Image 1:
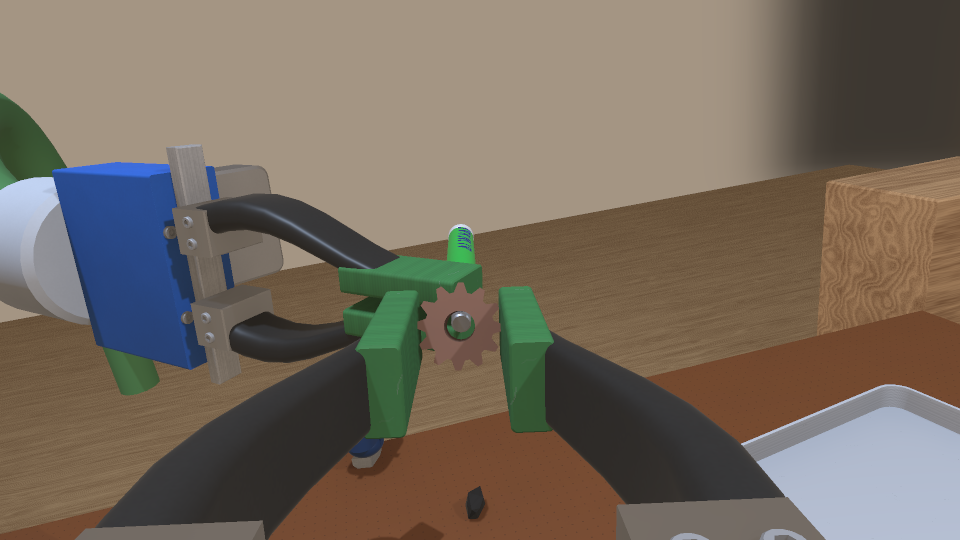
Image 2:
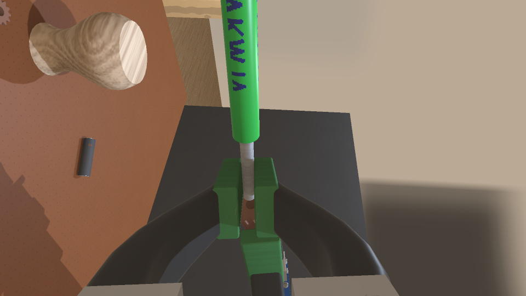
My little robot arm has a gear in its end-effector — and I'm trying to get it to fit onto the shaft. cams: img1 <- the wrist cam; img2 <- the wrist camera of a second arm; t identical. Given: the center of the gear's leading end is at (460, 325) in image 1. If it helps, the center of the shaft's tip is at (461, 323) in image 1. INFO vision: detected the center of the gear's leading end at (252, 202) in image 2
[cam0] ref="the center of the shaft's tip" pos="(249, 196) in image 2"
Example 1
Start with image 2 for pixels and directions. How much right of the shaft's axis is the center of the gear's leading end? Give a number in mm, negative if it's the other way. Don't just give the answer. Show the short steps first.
Leading end at (252, 202), shaft at (249, 196)
Gap along the axis ≈ 4.9 mm
Pushed straight on, it lands at (252, 196)
Its miss has a component of 3.1 px right
Scale that way ≈ 1.99 px/mm
Offset = 3.1 / 1.99 = 1.6 mm
Answer: 1.6

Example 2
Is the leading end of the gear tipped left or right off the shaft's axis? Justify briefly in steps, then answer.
Leading end at (252, 202)
10 mm back along its center line: (260, 213)
If it were straight, that would be at (253, 214)
The difference has a component of 6.9 px right
At about 1.87 px/mm, that's 6.9 / 1.87 = 3.7 mm
Its back end leans asin(3.7 / 10) = 22° that way, so its leading end points left
Answer: Left
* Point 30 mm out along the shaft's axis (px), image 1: (461, 371)
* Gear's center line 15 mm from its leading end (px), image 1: (459, 326)
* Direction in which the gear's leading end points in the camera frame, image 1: [-0.02, 0.07, 1.00]
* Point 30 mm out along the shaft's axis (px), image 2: (251, 231)
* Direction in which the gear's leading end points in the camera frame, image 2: [-0.37, -0.69, -0.62]
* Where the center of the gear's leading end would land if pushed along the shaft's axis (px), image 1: (460, 318)
